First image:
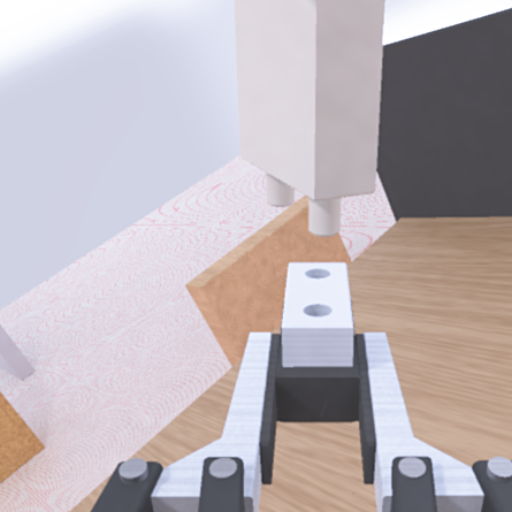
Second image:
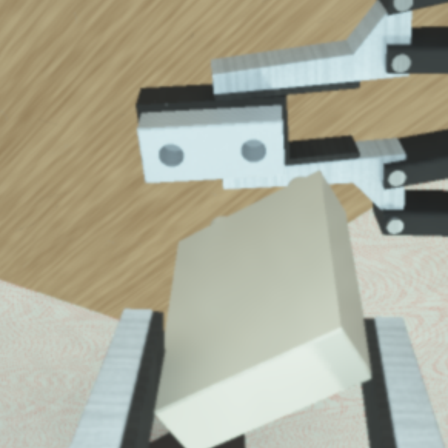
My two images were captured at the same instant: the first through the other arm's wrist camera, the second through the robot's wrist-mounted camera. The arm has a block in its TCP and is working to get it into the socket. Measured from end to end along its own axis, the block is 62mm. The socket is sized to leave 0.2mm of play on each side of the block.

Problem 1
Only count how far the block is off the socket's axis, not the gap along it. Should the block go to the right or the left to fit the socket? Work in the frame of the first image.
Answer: It should go to the right.
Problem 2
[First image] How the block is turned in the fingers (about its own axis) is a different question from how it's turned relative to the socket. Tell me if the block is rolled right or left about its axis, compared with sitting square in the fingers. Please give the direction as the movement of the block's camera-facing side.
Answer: Right
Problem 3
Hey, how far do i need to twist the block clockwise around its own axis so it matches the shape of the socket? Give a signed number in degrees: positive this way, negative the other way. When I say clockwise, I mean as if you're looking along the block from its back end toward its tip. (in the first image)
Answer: 26.7
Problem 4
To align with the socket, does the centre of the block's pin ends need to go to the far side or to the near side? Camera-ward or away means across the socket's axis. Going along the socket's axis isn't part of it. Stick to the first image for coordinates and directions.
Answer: Far side
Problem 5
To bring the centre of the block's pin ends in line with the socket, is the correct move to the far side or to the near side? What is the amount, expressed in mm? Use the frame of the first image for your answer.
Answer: Far side, 11.6 mm
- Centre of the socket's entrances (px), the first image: [317, 290]
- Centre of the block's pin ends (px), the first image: [301, 217]
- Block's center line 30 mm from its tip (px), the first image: [301, 55]
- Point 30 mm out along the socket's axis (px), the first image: [317, 159]
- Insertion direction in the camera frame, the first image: [0.00, 0.91, 0.41]
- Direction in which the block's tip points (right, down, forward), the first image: [-0.02, 0.91, 0.41]
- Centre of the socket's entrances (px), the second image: [212, 153]
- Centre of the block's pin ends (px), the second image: [261, 206]
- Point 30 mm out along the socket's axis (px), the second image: [206, 217]
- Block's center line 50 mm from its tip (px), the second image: [262, 348]
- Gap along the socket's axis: 21.3 mm
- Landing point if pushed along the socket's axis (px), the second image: [260, 162]
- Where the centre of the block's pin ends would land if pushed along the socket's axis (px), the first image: [302, 313]
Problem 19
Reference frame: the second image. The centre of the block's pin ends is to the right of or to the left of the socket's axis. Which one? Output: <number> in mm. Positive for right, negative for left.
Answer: 11.9
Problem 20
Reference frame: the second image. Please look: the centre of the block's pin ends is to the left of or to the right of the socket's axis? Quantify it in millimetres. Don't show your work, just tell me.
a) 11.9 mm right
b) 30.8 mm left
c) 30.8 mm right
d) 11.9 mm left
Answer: a
